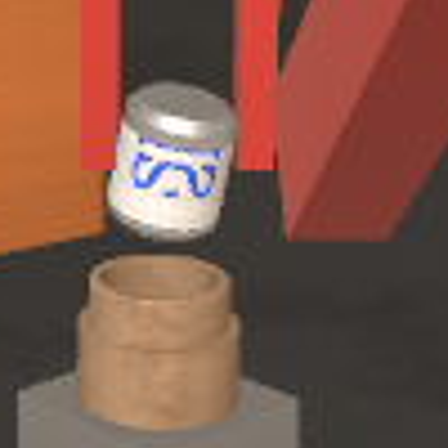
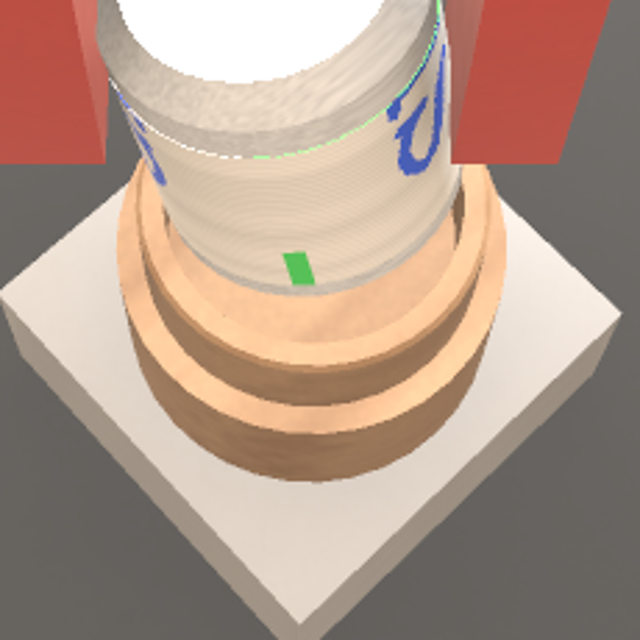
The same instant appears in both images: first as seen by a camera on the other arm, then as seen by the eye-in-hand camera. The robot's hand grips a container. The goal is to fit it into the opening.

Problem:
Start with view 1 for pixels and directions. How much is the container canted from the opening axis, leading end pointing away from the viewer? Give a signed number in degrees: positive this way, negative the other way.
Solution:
+8
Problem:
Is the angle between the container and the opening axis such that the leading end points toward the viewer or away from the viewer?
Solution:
Away
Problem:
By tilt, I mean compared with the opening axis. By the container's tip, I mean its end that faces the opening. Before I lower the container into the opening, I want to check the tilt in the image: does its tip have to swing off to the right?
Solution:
Yes
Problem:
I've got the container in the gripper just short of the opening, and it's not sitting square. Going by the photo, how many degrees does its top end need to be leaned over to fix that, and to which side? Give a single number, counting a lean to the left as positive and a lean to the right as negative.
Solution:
10°
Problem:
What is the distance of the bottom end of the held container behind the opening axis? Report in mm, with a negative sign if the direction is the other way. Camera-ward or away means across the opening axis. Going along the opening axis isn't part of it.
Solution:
+2.4
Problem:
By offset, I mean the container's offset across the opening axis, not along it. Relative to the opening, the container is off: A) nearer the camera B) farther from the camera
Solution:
B
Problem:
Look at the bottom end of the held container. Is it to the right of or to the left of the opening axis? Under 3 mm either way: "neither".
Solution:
neither
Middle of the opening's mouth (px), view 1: (159, 277)
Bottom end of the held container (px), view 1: (159, 220)
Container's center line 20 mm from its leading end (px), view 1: (180, 121)
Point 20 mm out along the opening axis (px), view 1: (160, 173)
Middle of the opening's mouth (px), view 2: (313, 197)
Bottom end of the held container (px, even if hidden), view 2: (316, 174)
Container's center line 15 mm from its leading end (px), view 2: (279, 50)
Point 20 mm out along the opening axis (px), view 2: (318, 80)
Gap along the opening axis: 10.2 mm
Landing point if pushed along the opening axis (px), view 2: (313, 229)
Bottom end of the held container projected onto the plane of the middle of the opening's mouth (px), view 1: (158, 272)
